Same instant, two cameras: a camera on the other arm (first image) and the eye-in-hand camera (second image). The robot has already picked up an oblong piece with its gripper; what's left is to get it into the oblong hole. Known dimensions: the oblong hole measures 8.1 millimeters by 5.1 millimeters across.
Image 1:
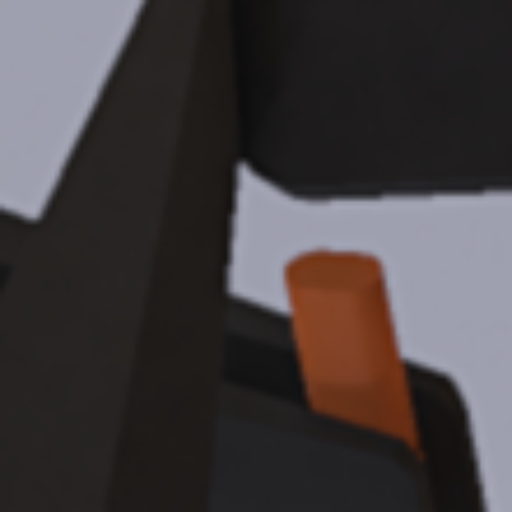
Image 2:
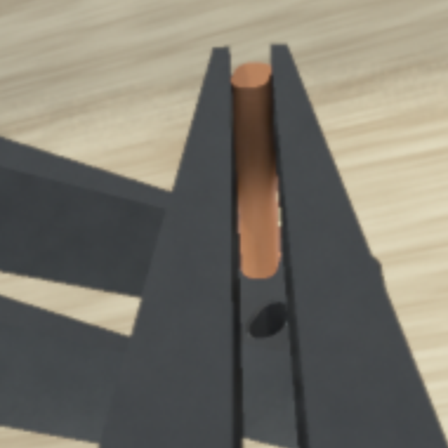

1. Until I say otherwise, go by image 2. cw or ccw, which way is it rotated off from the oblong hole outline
ccw
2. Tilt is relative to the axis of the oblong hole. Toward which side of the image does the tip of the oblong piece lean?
Left
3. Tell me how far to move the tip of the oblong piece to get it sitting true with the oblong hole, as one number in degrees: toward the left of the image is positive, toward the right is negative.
-10°
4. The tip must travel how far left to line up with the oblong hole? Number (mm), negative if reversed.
1
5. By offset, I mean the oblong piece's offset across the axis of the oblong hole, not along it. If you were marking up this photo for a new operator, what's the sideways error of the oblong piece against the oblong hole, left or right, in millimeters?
Right, 1 mm
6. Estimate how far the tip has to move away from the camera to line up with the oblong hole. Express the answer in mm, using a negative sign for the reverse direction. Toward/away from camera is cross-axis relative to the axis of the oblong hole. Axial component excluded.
5
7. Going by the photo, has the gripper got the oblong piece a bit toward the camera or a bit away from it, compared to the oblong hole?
A bit toward the camera, 5 mm.
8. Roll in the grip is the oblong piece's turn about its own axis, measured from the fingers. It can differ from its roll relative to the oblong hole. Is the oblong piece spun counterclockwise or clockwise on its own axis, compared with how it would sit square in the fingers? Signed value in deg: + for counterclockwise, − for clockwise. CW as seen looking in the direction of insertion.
-11
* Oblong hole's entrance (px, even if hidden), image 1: (367, 132)
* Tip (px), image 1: (332, 270)
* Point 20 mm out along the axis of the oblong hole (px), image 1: (382, 381)
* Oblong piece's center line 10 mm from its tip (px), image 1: (355, 378)
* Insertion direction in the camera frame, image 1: [-0.06, -0.96, -0.29]
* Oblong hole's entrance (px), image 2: (270, 317)
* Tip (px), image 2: (261, 262)
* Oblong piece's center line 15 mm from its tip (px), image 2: (256, 164)
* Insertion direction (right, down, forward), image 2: [0.22, 0.90, 0.38]
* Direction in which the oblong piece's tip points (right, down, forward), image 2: [0.05, 0.93, 0.36]
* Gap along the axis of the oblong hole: 13 mm
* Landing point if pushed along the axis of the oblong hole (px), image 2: (280, 336)
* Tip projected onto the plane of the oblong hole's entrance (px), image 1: (322, 114)
